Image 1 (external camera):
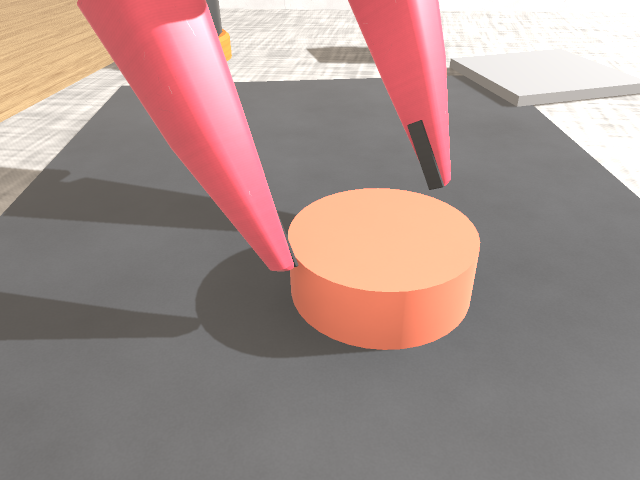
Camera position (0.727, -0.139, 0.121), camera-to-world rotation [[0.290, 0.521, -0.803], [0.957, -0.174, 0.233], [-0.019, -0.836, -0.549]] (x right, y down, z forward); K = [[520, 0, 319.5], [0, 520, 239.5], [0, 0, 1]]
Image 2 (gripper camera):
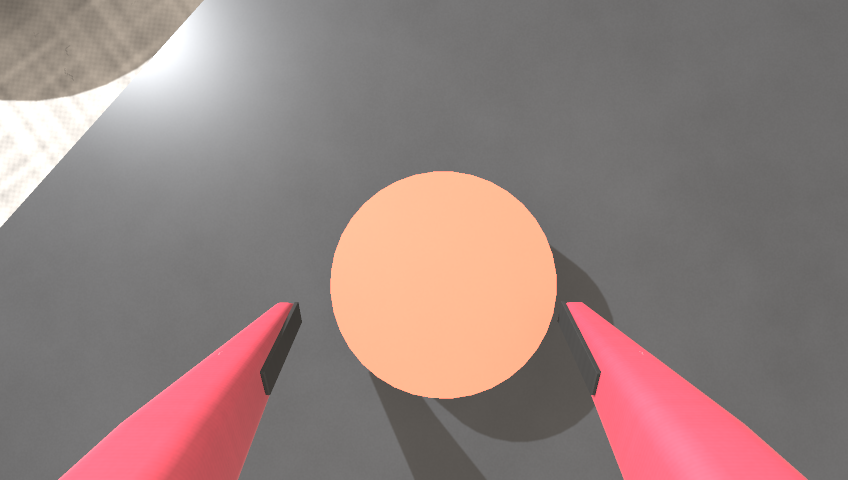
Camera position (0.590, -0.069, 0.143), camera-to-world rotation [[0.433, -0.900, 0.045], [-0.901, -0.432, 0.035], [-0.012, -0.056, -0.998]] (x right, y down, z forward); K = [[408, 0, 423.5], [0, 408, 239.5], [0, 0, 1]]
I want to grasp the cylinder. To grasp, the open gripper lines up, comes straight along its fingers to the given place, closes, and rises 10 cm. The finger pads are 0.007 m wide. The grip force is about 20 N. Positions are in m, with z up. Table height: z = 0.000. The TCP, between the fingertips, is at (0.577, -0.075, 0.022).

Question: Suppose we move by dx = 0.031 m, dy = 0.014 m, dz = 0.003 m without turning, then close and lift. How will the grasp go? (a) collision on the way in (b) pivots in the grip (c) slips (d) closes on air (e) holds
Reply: c

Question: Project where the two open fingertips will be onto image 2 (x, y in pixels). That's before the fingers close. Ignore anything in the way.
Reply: (303, 196) and (563, 195)

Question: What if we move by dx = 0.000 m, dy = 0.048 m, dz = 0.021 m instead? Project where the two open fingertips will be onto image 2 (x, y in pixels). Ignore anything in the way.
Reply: (102, 237) and (407, 235)
